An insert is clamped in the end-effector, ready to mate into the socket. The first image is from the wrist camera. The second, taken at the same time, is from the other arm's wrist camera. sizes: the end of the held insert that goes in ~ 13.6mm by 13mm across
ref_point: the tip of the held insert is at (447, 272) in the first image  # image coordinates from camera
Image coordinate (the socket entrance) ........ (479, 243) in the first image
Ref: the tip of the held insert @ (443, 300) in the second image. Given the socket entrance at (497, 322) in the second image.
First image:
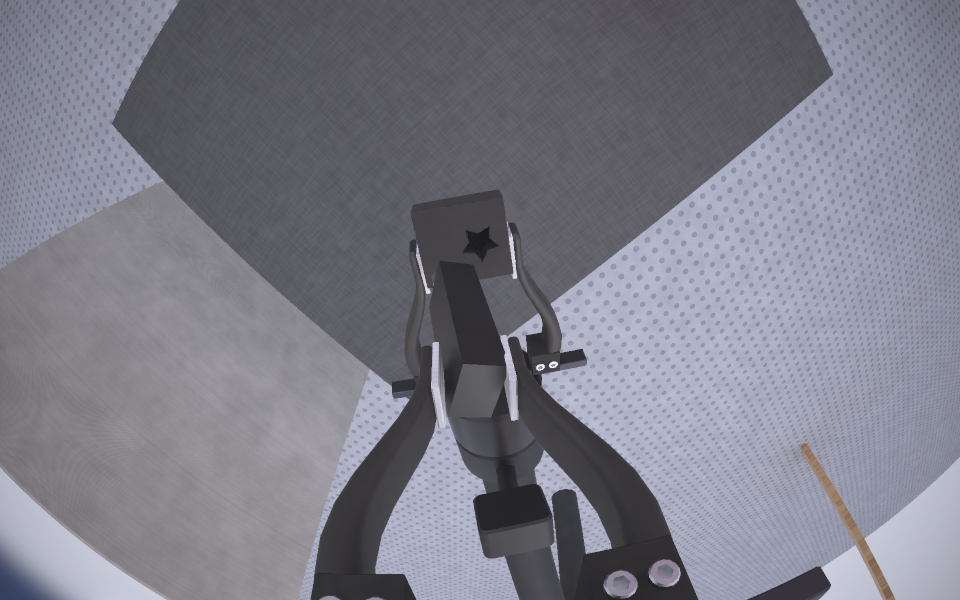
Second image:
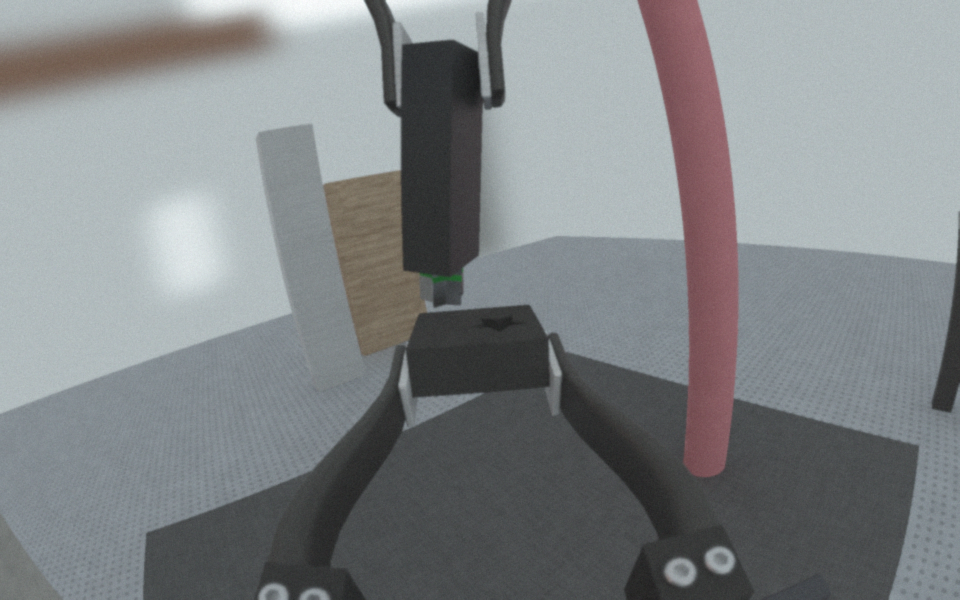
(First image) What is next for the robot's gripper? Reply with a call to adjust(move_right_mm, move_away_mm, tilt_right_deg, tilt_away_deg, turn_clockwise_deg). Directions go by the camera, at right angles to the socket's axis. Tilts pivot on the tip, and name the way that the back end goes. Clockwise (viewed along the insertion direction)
adjust(16.0, -7.6, -6, -8, -22)
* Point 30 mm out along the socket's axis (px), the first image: (485, 269)
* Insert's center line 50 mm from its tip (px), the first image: (465, 344)
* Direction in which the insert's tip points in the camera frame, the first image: [-0.19, -0.55, 0.81]
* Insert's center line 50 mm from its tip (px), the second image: (443, 131)
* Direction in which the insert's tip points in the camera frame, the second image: [-0.02, 0.93, 0.38]
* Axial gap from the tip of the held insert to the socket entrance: 11 mm
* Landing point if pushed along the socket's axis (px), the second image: (446, 333)
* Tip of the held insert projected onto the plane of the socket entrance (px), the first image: (447, 263)

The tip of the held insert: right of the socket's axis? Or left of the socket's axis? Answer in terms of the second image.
Left

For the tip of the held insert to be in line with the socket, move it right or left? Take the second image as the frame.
Right
